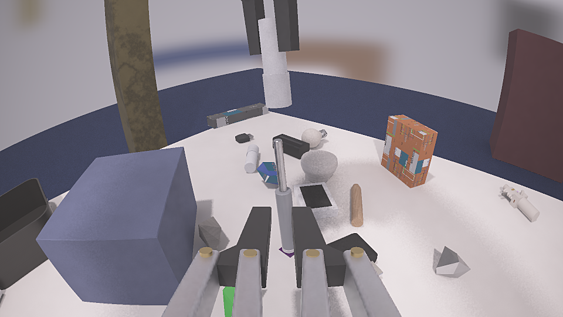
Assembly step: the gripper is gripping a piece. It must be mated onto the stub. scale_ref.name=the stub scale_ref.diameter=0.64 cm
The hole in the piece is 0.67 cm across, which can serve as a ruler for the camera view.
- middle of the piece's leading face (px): (278, 105)
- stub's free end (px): (277, 139)
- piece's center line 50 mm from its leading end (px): (271, 30)
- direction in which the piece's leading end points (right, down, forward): [0.10, 0.91, 0.39]
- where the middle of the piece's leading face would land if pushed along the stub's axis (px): (282, 141)
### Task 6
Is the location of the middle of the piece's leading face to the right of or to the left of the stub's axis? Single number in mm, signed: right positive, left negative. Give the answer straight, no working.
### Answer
3.5
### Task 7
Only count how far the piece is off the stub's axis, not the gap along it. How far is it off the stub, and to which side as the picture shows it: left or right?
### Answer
3.5 mm to the right
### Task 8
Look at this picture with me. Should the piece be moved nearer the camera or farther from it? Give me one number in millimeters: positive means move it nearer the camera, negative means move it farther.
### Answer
-4.8 mm
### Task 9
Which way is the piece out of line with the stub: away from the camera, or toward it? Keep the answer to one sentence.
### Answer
It is out of line toward the camera.
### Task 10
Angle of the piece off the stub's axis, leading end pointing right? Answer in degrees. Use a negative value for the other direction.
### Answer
-0.1
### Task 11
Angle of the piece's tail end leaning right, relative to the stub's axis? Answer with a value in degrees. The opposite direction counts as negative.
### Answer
0.1
